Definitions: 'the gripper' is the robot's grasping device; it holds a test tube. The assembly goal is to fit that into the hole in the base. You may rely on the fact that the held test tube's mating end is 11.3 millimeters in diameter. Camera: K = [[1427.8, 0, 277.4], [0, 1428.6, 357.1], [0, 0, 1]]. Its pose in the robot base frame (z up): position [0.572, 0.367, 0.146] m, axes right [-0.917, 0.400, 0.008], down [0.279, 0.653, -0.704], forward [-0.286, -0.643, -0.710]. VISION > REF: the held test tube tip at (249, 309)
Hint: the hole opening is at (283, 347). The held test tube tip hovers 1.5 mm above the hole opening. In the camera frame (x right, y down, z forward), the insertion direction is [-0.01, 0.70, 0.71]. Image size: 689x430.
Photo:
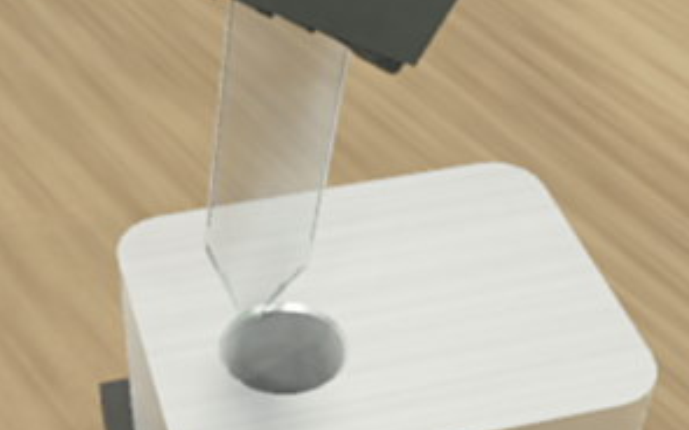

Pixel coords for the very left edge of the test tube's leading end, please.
(236, 309)

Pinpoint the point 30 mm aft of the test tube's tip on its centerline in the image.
(279, 95)

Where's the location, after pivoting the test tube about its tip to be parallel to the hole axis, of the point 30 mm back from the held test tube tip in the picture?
(247, 78)

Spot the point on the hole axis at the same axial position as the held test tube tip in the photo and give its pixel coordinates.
(283, 337)

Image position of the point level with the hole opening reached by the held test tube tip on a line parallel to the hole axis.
(249, 320)

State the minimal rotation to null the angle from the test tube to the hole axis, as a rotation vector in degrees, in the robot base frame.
[7, 4, 0]

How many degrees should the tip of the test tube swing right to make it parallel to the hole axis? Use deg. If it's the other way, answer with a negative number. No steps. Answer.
5.9

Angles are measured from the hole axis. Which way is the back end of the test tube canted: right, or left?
It's canted right.

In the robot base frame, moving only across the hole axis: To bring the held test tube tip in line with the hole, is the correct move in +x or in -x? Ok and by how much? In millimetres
-x, 2 mm

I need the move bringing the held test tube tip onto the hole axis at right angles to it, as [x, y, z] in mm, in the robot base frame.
[-1.7, 5.4, 0.0]

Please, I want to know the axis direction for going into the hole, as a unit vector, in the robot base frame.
[0.00, 0.00, -1.00]

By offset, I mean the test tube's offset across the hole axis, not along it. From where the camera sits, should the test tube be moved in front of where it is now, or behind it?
in front

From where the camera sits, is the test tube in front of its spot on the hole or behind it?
behind

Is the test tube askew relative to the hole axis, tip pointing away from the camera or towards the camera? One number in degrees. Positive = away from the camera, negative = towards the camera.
4.7

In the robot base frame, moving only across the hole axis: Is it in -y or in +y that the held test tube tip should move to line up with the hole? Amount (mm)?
+y, 5 mm
